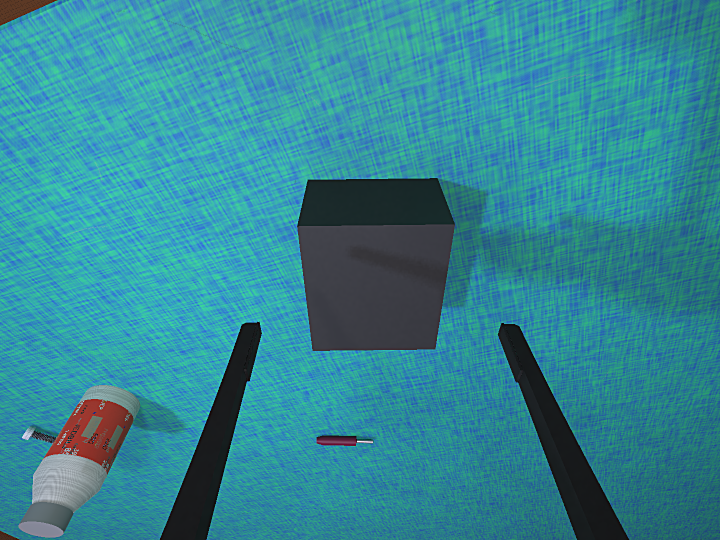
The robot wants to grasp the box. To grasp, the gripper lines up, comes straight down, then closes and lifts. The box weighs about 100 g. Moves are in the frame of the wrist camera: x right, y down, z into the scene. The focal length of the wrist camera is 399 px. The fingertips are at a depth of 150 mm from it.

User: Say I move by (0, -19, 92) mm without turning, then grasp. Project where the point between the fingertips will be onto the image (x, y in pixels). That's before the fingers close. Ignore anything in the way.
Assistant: (372, 274)

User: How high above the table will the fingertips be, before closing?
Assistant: 37 mm

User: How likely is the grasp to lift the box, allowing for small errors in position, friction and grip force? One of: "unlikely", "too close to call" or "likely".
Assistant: likely
